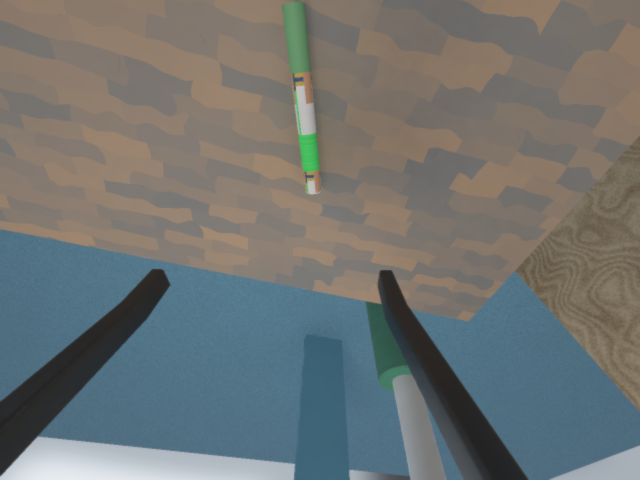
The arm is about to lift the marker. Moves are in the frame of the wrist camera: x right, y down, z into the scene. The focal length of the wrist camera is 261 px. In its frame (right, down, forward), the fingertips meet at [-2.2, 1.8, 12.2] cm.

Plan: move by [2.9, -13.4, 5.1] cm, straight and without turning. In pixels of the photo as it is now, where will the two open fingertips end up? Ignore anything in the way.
[255, 66] and [404, 64]

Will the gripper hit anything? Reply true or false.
false

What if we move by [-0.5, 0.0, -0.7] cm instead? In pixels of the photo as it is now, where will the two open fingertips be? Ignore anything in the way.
[147, 280] and [371, 281]

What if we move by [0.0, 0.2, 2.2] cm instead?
[190, 275] and [369, 276]
